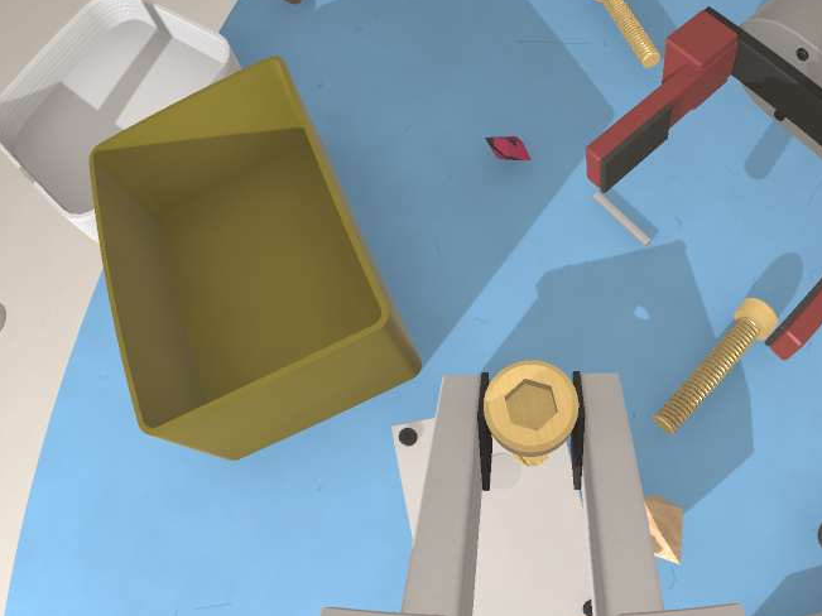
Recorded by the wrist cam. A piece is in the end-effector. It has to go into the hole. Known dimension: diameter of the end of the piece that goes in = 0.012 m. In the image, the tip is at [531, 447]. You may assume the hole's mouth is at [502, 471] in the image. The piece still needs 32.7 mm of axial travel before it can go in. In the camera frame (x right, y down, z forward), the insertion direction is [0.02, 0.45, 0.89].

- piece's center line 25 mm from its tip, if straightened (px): [531, 436]
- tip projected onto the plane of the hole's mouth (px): [531, 458]

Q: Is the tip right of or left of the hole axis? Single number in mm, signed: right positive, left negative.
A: 10.1

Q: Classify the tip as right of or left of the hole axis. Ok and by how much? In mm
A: 10.1 mm right
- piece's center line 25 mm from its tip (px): [531, 436]
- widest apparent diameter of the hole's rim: 38 px
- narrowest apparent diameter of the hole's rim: 37 px

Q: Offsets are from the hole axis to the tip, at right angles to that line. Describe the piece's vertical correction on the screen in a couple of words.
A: Move it down

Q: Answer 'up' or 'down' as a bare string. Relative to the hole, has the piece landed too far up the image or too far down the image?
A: up
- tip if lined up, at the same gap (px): [497, 462]
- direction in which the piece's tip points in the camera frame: [0.02, 0.45, 0.89]
